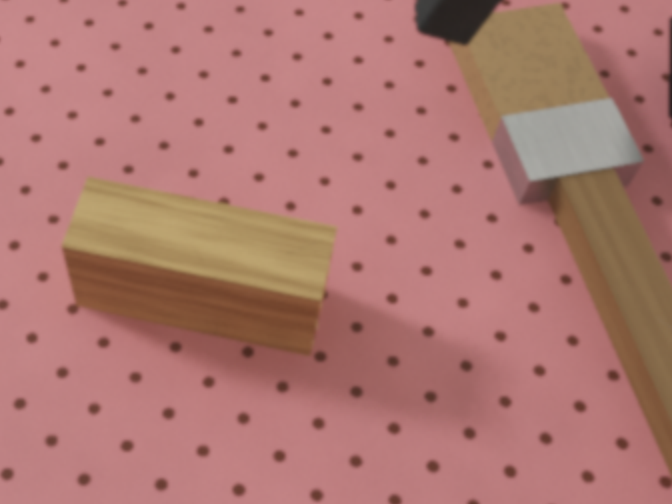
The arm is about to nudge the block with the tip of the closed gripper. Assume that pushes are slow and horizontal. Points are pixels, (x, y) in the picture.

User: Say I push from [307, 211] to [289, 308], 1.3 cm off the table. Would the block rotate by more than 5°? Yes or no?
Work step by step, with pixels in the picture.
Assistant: In the picture, it goes mostly down.
The center of mass is at [201, 267]. Projected to the push's height, it's at [201, 274].
The push's line passes right of the center of mass.
Pushing down, right of the center of mass, turns it clockwise.
Answer: Yes
